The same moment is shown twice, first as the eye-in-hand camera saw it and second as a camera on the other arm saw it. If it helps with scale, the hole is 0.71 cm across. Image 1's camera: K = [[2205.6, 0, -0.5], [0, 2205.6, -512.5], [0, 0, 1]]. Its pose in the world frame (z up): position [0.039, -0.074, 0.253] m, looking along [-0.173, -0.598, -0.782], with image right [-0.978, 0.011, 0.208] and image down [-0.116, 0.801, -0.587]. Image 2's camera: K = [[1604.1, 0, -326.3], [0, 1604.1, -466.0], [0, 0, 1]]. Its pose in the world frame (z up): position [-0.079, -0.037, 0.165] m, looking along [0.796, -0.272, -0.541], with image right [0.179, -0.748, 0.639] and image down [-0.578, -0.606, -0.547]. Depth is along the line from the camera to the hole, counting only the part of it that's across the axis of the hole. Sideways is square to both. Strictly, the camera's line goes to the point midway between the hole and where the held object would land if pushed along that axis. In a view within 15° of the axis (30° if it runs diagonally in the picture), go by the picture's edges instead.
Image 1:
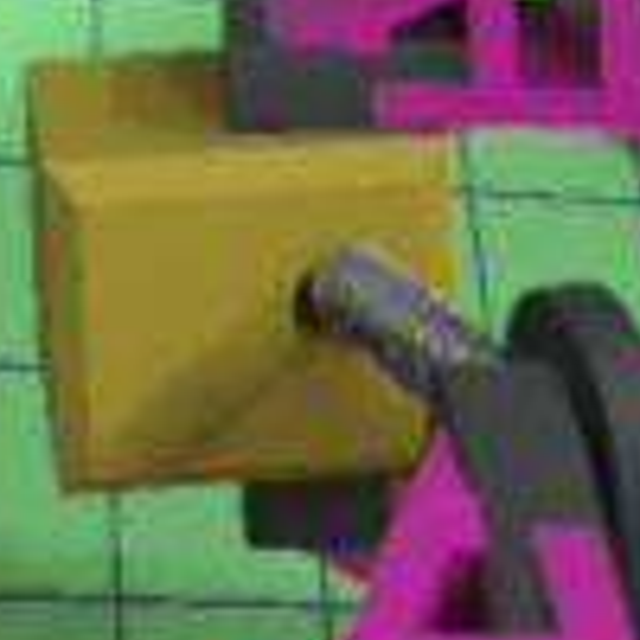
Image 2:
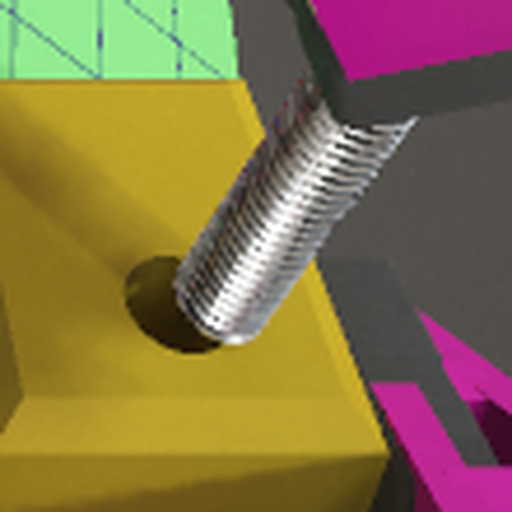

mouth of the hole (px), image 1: (341, 305)
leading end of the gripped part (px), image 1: (351, 282)
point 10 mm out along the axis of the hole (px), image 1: (373, 373)
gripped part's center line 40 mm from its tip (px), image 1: (610, 501)
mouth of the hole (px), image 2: (179, 303)
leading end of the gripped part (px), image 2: (217, 300)
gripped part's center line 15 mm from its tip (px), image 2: (304, 175)
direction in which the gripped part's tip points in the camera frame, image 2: [-0.14, 0.78, 0.60]
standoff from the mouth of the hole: 1.1 mm
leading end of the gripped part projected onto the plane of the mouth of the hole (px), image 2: (214, 311)
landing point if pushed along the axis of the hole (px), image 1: (347, 275)

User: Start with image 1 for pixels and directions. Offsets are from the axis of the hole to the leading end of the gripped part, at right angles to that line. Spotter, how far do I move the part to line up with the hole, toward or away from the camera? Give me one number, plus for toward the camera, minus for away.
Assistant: -1.8 mm

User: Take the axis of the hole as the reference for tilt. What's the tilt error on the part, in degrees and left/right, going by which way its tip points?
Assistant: 10° left

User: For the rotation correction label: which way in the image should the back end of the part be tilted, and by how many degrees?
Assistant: Left, 10°

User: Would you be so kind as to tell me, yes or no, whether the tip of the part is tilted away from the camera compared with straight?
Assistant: Yes

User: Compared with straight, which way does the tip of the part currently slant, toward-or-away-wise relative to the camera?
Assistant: Away from the camera

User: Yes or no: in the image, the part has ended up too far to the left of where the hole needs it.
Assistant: No

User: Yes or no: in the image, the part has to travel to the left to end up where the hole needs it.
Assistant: Yes
